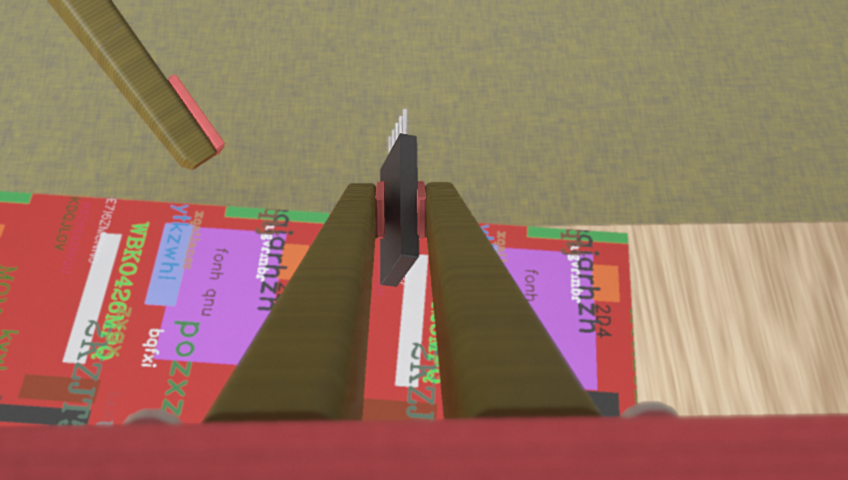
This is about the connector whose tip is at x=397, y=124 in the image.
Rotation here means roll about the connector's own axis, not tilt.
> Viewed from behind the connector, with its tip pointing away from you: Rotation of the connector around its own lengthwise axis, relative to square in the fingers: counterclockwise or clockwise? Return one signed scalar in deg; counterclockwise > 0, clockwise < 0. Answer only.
-17.6

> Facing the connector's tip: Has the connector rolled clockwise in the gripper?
No

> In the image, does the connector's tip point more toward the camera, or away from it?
Away

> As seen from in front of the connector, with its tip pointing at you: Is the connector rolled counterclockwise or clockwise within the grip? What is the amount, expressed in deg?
Counterclockwise, 17.6°

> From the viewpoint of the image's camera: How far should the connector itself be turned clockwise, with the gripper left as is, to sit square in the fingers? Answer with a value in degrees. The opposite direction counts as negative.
-17.6
